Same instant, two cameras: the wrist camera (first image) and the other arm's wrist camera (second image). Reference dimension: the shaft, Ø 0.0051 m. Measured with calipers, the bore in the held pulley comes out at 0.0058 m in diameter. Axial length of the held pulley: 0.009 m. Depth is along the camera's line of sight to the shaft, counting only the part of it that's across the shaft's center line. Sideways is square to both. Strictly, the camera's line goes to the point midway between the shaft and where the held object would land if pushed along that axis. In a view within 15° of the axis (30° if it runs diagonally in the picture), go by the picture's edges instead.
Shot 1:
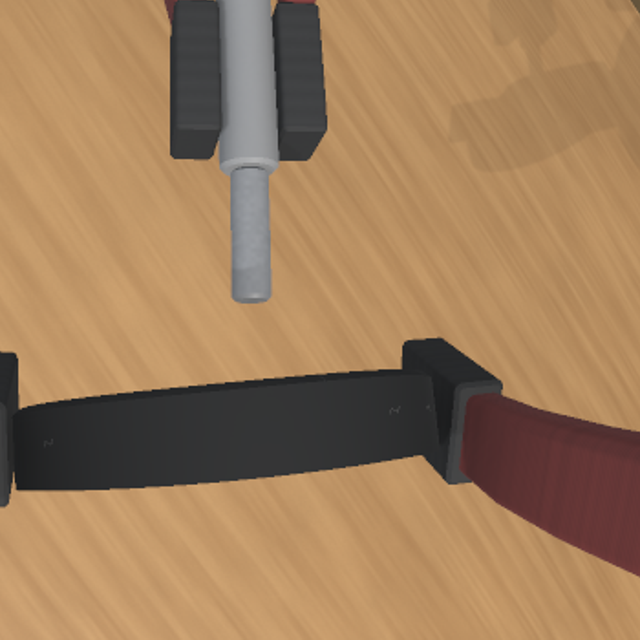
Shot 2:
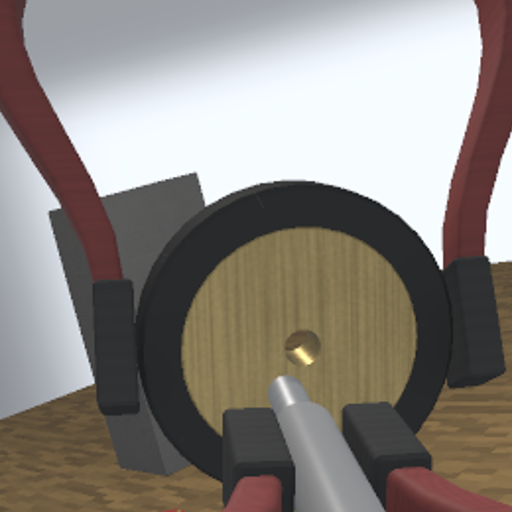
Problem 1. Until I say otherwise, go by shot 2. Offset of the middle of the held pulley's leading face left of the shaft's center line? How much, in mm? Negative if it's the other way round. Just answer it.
-5
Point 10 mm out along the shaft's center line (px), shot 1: (252, 378)
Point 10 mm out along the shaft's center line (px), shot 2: (277, 373)
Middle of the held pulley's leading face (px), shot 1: (221, 399)
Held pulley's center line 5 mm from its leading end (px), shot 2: (295, 340)
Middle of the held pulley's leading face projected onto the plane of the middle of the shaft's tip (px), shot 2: (315, 368)
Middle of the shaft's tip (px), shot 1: (251, 300)
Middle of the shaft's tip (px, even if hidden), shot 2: (285, 391)
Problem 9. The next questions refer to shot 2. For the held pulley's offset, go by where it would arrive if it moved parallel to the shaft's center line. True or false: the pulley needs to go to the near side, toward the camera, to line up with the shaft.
False
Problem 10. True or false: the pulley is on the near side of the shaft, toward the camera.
True
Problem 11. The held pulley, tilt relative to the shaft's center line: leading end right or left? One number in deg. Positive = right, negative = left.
4
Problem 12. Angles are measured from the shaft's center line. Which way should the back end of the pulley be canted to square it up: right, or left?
It should be canted right.
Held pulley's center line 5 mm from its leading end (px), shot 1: (225, 439)
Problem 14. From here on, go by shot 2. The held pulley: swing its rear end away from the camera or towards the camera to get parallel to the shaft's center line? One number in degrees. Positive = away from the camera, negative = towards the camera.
3
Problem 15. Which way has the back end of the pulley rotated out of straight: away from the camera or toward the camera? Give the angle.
Toward the camera, 3°
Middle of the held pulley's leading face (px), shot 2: (302, 347)
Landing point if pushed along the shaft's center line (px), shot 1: (221, 296)
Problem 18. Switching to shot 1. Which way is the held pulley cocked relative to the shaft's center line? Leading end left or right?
Left
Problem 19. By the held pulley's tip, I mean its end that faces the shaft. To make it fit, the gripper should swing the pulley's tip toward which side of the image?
Right
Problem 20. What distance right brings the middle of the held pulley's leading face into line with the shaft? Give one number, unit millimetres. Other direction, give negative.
4
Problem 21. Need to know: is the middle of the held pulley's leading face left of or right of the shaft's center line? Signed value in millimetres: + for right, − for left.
-4
